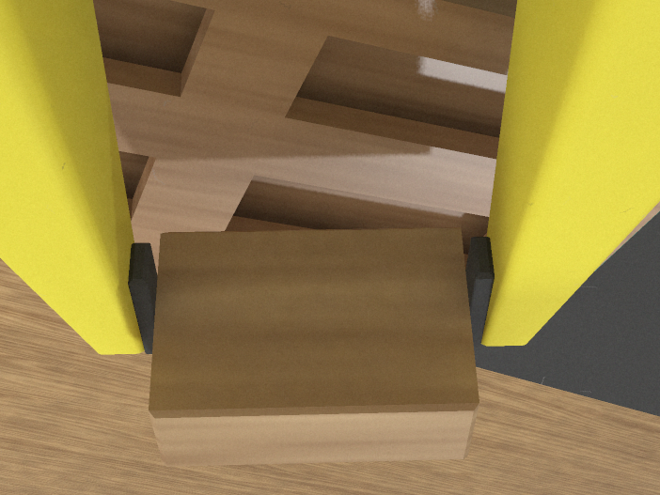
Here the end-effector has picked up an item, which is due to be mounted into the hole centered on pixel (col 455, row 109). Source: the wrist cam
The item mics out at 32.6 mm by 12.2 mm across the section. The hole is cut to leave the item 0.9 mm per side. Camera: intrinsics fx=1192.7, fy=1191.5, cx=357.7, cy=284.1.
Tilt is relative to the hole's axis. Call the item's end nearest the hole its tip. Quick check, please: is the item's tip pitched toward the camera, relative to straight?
No
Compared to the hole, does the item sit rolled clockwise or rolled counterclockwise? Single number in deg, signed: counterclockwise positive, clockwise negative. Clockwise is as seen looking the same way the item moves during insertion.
19.6
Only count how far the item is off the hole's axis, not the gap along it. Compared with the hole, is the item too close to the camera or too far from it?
Too far
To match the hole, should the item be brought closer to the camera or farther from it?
Closer
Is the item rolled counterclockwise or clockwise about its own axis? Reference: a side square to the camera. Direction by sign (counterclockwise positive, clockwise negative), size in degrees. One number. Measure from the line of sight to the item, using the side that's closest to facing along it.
0.0
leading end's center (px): [311, 258]
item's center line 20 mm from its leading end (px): [315, 416]
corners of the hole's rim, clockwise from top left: [328, 35], [626, 102], [562, 172], [284, 117]
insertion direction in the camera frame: [-0.04, -0.87, 0.49]
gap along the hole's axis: 10.4 mm
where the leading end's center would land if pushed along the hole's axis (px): [310, 182]
